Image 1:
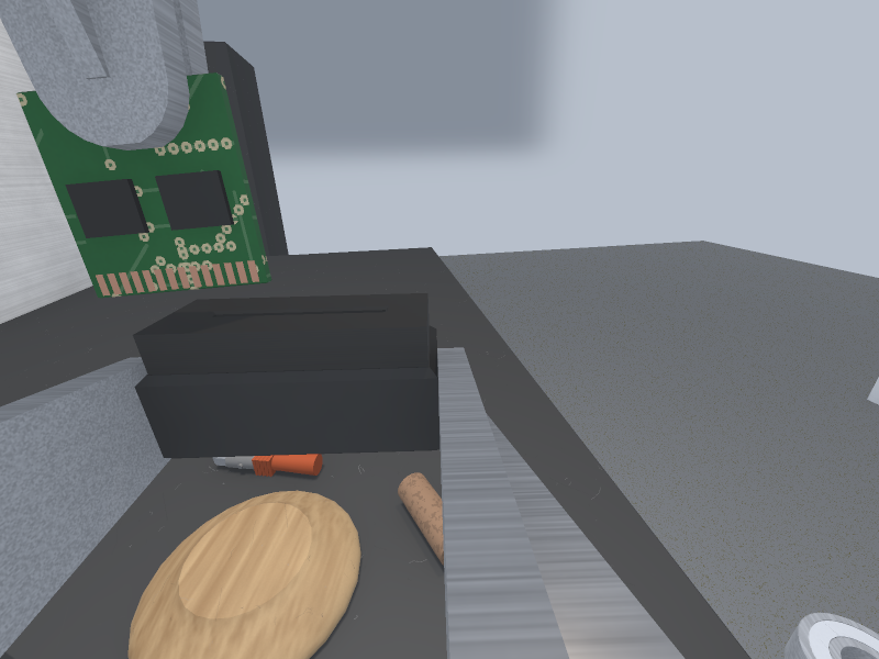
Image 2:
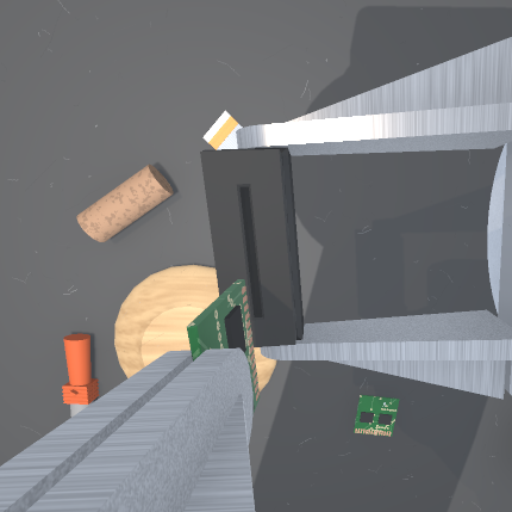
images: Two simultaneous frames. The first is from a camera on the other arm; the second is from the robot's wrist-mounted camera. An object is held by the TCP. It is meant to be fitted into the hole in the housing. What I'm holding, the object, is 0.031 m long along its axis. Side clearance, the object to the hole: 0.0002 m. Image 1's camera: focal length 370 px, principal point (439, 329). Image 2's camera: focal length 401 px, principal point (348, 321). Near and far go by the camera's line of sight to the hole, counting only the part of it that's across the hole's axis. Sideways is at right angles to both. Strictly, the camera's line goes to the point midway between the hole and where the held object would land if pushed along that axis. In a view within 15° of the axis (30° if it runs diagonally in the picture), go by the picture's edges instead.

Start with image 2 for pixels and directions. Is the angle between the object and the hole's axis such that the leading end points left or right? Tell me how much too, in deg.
4° right
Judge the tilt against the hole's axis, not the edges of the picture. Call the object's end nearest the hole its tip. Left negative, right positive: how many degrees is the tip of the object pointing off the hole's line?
4°
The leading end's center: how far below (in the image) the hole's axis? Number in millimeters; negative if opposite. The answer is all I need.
19.6
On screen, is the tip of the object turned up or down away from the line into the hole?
up
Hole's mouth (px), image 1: (298, 311)
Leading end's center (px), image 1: (185, 289)
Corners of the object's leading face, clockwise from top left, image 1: (98, 298), (106, 296), (272, 281), (268, 283)
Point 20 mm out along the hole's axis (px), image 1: (275, 188)
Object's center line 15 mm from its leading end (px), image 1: (156, 198)
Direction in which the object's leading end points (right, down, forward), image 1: [0.09, 0.94, 0.33]
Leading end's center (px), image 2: (249, 341)
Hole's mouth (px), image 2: (251, 255)
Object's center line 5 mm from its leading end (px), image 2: (244, 349)
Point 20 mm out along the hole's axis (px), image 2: (235, 266)
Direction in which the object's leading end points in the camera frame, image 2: [-0.01, -0.33, 0.94]
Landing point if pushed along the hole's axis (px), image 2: (252, 336)
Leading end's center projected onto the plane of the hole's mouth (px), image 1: (192, 310)
